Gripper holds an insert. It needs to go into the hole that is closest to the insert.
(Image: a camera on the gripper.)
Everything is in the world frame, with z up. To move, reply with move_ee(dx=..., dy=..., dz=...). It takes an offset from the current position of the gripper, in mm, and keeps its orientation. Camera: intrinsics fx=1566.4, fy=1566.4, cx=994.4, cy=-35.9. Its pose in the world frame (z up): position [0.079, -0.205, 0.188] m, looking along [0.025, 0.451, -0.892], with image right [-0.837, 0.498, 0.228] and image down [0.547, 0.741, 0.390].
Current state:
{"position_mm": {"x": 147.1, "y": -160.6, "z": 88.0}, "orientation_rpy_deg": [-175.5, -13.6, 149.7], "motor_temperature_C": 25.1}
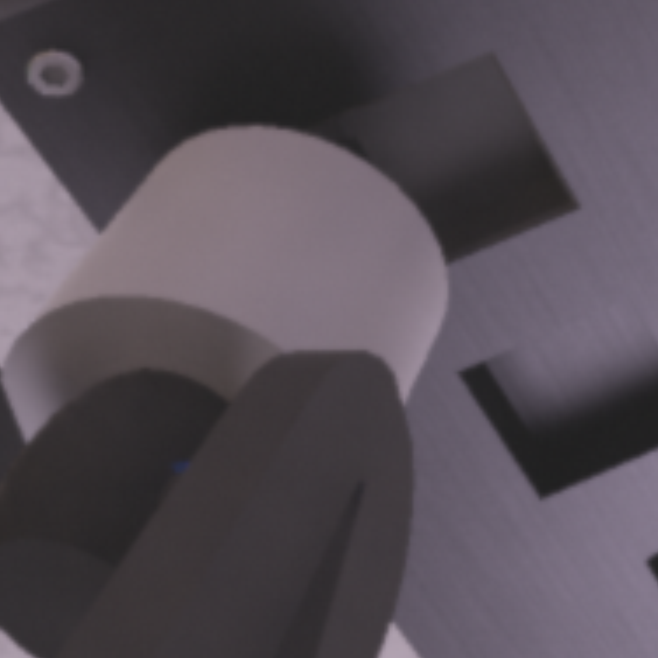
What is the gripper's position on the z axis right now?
88.0 mm
